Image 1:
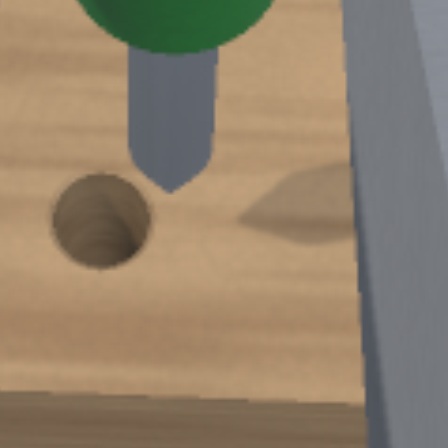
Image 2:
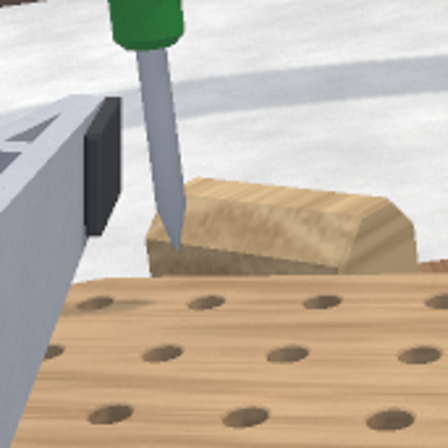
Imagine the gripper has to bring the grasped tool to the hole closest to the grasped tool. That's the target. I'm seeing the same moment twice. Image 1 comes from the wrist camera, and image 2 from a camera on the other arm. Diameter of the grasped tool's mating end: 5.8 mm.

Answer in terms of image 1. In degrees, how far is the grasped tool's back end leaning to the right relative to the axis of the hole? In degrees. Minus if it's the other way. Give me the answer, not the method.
0
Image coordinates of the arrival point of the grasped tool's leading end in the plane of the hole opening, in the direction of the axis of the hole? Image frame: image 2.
(184, 299)
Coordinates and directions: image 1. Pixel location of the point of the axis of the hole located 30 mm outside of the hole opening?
(97, 48)
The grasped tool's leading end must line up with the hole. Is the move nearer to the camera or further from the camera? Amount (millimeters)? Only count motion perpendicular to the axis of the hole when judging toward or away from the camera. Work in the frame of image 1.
Further, 2 mm
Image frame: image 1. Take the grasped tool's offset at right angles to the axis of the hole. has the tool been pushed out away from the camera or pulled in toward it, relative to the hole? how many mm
pulled in toward the camera, 2 mm
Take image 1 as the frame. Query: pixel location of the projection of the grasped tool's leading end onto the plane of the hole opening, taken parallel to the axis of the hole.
(168, 238)
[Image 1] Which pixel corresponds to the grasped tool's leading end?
(169, 187)
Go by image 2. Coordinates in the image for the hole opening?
(206, 301)
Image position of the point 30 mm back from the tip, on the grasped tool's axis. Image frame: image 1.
(173, 21)
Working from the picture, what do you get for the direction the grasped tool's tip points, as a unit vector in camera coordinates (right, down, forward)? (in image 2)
[0.11, 0.98, 0.15]
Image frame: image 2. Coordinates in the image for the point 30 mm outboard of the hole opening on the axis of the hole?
(184, 148)
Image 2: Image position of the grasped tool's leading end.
(176, 249)
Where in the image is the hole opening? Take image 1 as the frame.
(101, 217)
